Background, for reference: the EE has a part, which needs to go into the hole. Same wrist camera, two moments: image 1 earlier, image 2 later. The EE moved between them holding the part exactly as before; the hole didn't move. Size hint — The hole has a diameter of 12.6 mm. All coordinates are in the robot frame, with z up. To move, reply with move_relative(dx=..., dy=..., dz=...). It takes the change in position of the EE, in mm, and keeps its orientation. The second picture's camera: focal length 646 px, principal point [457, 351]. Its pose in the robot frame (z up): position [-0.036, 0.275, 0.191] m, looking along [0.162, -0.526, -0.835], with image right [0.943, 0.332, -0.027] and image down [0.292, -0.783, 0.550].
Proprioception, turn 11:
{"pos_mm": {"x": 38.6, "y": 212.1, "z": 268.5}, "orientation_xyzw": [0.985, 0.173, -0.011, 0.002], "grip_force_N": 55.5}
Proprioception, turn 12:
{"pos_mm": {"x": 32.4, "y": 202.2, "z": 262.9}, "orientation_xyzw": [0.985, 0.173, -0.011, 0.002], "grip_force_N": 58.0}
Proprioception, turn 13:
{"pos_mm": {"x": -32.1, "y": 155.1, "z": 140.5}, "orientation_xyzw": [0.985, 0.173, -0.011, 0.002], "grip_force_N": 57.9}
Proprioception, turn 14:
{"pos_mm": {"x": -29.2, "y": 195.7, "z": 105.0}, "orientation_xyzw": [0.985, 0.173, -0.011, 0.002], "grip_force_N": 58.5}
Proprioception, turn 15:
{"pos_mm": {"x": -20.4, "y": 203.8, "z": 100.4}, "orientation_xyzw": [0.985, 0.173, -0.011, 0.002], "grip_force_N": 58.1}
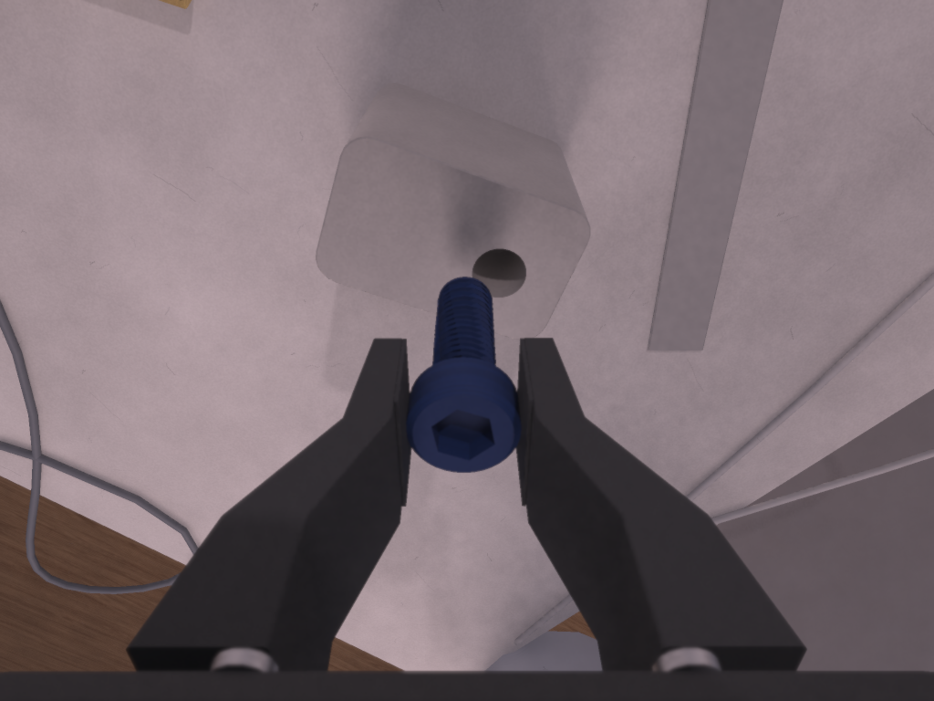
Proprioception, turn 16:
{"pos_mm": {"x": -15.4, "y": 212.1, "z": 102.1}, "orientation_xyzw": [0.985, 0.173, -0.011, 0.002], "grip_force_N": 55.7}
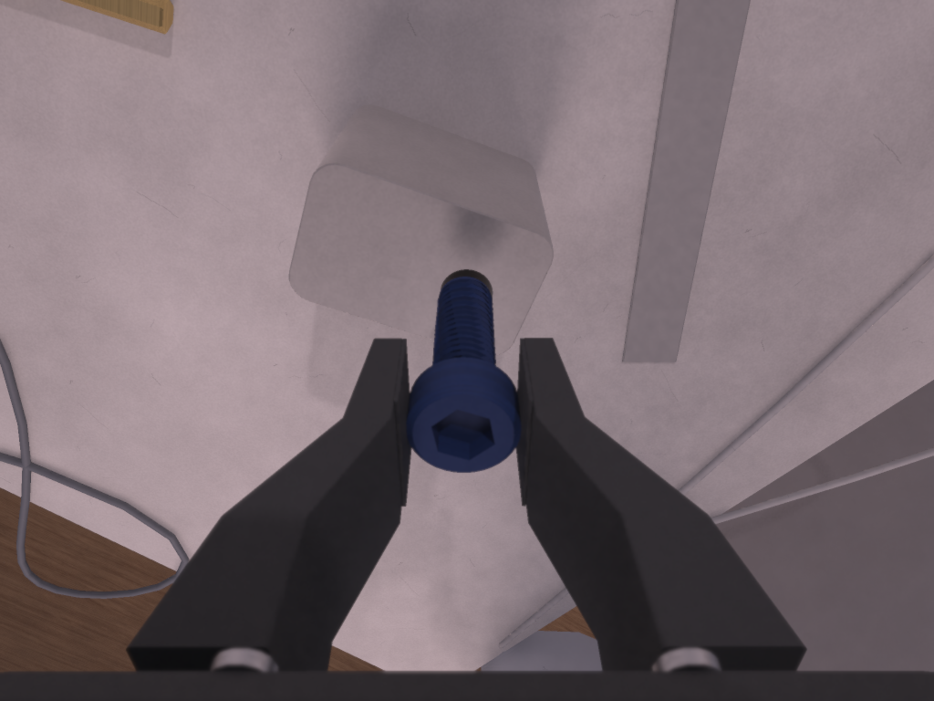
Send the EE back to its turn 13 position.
move_relative(dx=-16.7, dy=-57.0, dz=38.4)
